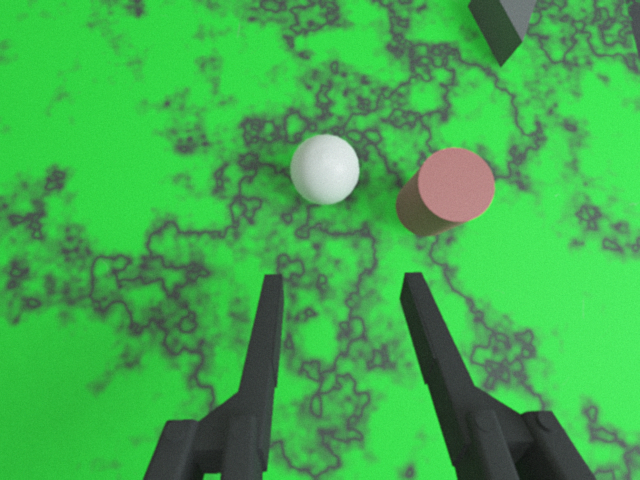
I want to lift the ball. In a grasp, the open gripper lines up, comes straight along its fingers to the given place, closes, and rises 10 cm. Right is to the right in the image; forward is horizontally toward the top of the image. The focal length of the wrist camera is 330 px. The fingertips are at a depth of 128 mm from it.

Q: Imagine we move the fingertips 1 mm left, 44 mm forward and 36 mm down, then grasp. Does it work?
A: No

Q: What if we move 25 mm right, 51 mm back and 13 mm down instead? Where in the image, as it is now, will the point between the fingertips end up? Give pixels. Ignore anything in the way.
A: (402, 414)
